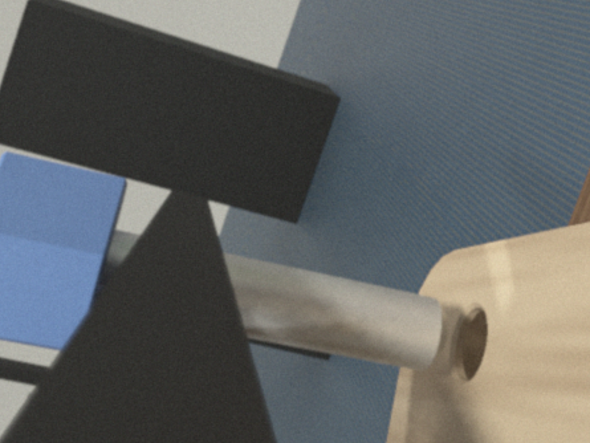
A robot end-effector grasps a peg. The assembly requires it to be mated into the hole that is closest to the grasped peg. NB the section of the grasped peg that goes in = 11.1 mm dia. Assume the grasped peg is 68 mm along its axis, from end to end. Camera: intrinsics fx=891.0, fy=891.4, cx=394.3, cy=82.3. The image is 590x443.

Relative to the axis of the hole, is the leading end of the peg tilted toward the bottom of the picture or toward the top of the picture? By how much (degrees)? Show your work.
Leading end at x=438, y=336
50 mm back along its center line: x=113, y=269
If it were straight, that would be at x=117, y=258
The difference has a component of 12.0 px toward the bottom of the picture
At about 7.38 px/mm, that's 12.0 / 7.38 = 1.6 mm
Its back end leans asin(1.6 / 50) = 2° that way, so its leading end points toward the top of the picture
Answer: 2 degrees up
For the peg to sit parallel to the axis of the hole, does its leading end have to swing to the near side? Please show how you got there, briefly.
If it were straight, the peg would be seen about 66° from end-on
It's seen about 70° from end-on
Its back end leans 70 - 66 = 4° to the far side, so its leading end points to the near side
Answer: no
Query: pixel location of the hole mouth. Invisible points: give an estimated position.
x=468, y=342
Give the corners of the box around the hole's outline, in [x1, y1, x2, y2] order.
[451, 306, 485, 380]
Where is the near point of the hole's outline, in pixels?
x=484, y=346
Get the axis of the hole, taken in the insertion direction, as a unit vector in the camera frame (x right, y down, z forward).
[0.91, 0.30, 0.29]
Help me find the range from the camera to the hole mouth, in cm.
14.7 cm
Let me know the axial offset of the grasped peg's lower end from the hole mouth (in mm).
5.3
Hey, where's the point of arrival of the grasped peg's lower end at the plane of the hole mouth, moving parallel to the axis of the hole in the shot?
x=467, y=343
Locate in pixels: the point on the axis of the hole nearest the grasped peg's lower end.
x=438, y=335
